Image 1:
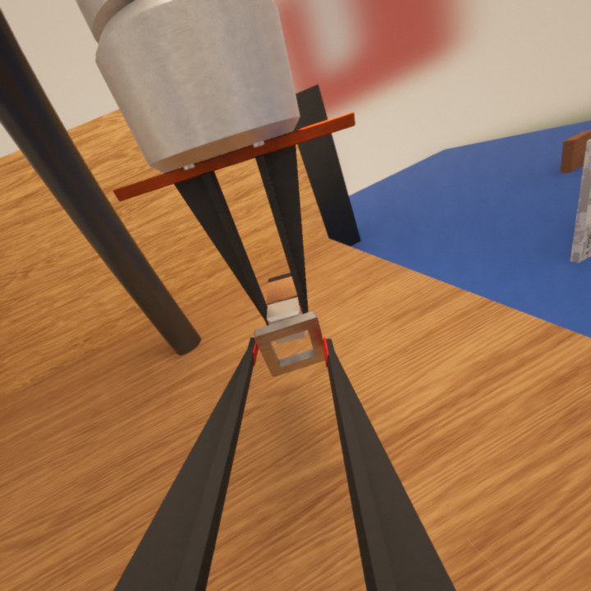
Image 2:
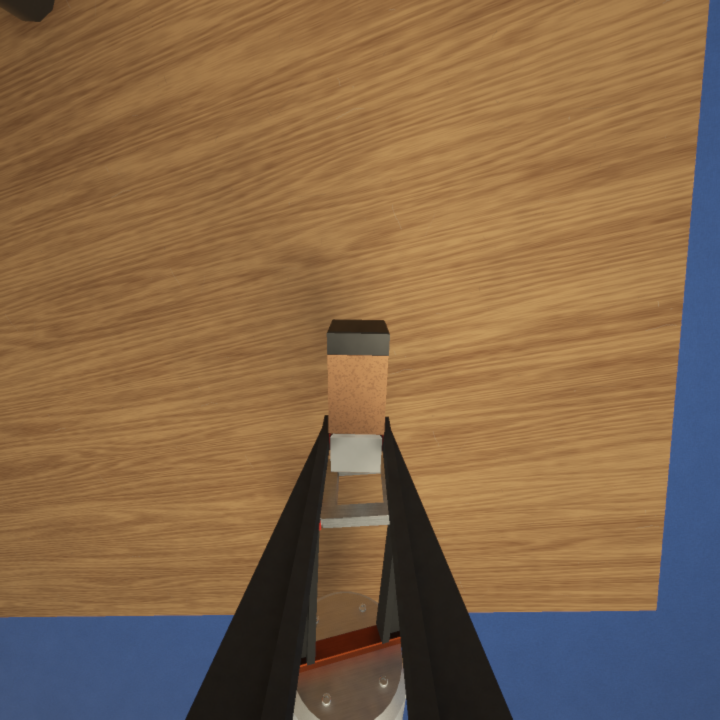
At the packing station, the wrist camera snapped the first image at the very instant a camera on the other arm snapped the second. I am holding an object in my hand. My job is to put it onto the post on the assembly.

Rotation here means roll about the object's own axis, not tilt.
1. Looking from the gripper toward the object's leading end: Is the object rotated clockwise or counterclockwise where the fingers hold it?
Counterclockwise
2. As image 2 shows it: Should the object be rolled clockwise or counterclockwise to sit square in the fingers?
Counterclockwise
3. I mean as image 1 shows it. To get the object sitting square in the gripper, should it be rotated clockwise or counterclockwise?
Clockwise
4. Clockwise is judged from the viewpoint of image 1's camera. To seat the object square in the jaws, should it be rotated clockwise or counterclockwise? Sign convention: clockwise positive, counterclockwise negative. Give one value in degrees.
15
